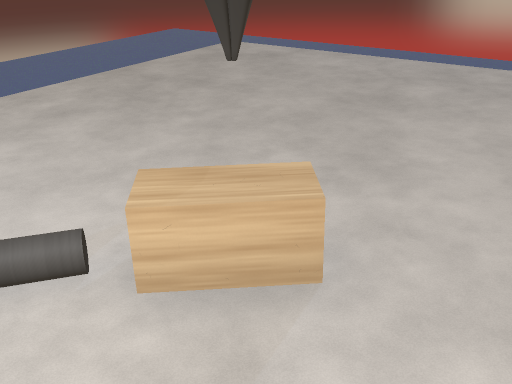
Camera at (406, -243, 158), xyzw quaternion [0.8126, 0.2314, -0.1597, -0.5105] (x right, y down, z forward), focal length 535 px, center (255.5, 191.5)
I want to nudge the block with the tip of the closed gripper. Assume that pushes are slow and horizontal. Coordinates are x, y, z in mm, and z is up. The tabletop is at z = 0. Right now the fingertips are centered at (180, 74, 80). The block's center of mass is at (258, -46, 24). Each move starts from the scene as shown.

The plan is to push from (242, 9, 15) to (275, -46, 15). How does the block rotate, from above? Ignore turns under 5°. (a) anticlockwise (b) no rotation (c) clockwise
c

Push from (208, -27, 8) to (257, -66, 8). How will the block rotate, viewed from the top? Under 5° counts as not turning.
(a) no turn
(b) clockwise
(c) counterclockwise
c

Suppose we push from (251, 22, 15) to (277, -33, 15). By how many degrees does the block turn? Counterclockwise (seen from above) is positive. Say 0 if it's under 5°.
-30
